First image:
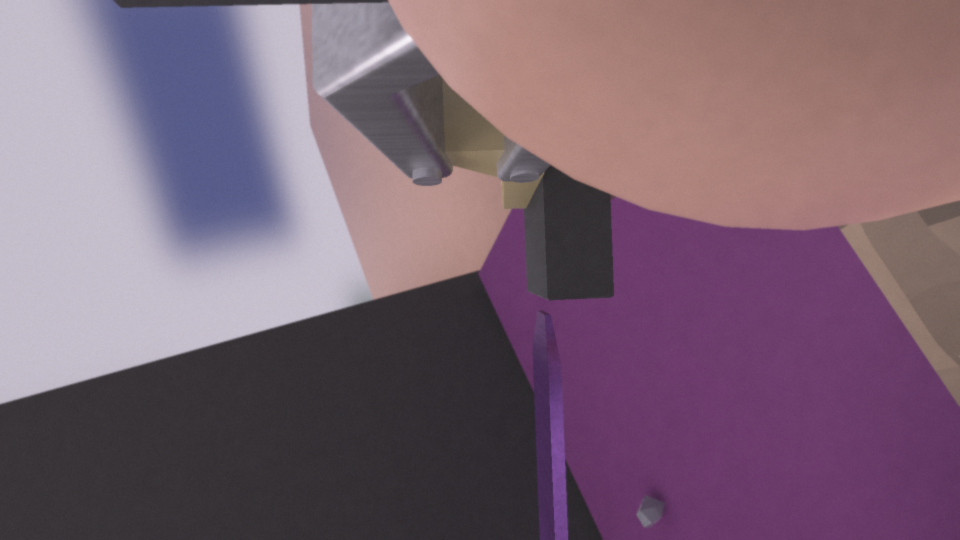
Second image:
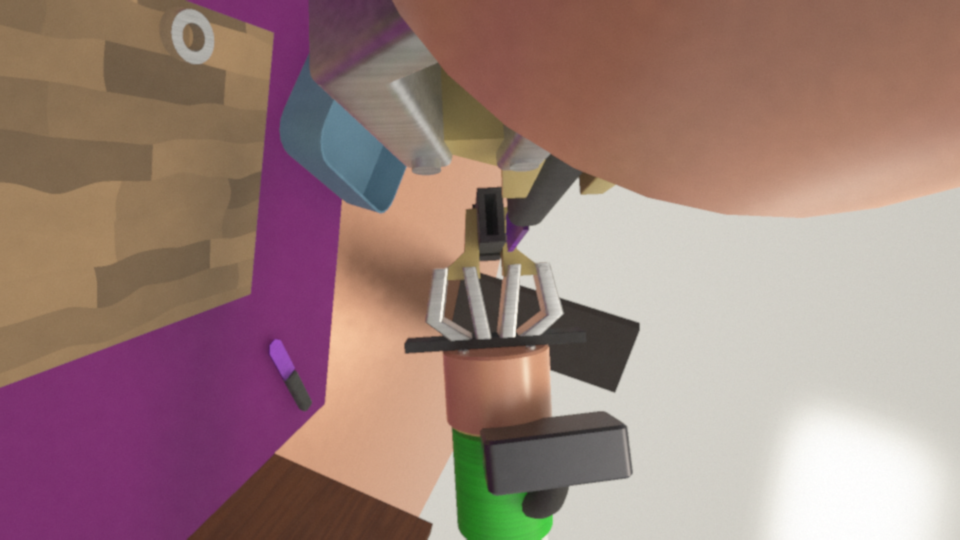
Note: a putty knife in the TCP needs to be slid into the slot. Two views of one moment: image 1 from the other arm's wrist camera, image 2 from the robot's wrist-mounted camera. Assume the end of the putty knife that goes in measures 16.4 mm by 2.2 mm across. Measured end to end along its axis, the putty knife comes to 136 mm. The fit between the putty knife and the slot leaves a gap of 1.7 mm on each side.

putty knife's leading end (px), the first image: (543, 312)
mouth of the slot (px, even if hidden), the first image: (564, 294)
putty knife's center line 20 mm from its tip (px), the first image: (548, 419)
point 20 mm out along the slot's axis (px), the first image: (568, 388)
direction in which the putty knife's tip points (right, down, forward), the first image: [-0.04, -1.00, -0.01]
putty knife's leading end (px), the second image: (507, 236)
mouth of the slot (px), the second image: (491, 214)
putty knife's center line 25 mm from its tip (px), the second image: (513, 226)
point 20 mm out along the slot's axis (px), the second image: (494, 204)
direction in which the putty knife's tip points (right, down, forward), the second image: [-0.03, 0.09, 1.00]
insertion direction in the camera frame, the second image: [-0.03, 0.09, 1.00]
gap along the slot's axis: 2.4 mm
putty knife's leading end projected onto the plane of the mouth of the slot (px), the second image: (507, 237)
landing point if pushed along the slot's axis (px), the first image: (543, 299)

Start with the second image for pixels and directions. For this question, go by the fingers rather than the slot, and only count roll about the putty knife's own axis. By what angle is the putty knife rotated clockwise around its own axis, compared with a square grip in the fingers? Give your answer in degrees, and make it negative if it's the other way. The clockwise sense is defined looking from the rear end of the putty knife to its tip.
0

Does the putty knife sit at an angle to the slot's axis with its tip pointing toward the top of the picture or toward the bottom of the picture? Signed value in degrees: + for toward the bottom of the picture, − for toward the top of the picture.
0

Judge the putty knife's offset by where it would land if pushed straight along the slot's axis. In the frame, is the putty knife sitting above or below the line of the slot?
Below

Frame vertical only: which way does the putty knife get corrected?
Toward the top

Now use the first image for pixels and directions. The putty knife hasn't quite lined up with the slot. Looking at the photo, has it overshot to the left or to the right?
It has overshot to the left.

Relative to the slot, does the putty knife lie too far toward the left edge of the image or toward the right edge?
It lies too far toward the left edge.
